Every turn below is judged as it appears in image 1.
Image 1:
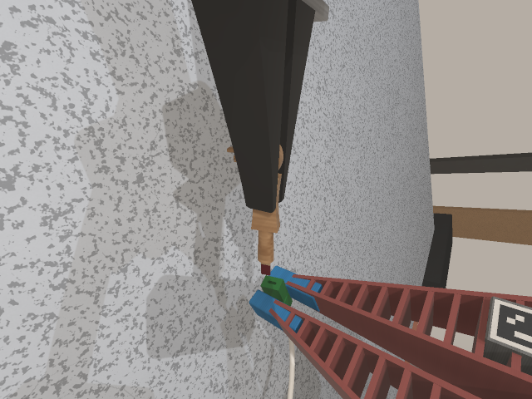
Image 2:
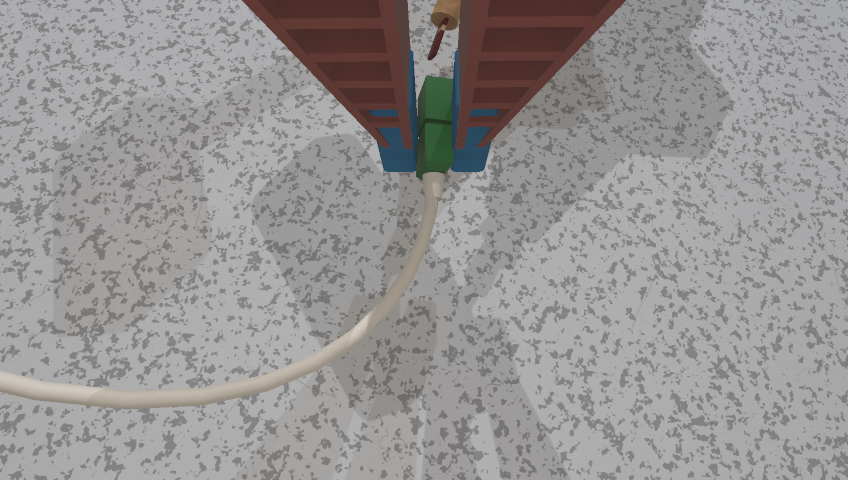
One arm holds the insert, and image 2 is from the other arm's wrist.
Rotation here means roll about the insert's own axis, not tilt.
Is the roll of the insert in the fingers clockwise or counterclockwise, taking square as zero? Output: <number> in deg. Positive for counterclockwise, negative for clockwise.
9
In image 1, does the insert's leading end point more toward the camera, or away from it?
Away
